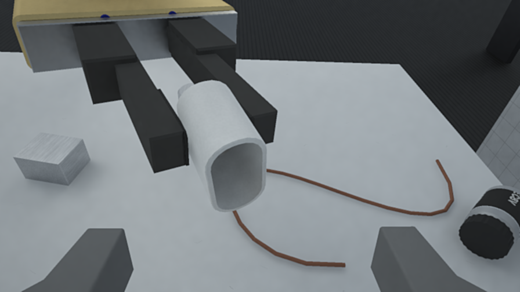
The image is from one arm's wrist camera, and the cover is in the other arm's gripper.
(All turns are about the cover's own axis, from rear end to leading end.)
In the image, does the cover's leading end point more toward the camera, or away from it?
Toward
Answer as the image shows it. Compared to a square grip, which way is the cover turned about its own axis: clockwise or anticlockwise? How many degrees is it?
10° anticlockwise
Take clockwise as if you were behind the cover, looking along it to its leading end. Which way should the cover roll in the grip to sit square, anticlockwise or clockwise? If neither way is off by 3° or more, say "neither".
Anticlockwise
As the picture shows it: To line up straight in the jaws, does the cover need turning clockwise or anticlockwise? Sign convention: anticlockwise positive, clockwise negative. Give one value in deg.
-10
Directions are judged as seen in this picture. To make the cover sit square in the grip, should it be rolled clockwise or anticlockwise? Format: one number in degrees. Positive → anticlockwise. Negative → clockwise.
-10
